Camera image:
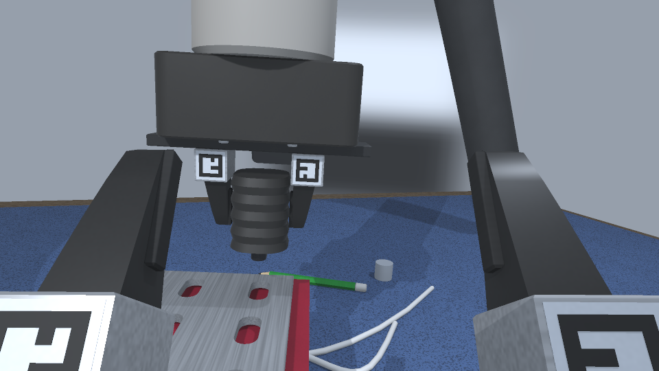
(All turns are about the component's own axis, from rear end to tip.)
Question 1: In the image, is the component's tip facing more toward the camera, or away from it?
away
